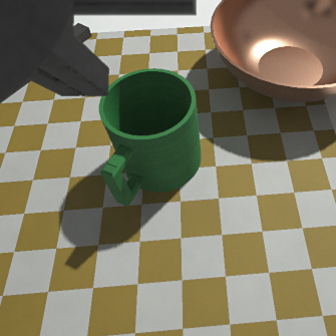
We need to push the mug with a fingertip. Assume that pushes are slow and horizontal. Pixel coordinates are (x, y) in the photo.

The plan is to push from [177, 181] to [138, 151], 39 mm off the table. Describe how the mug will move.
It slides, and turns clockwise by about 30° (seen from above).
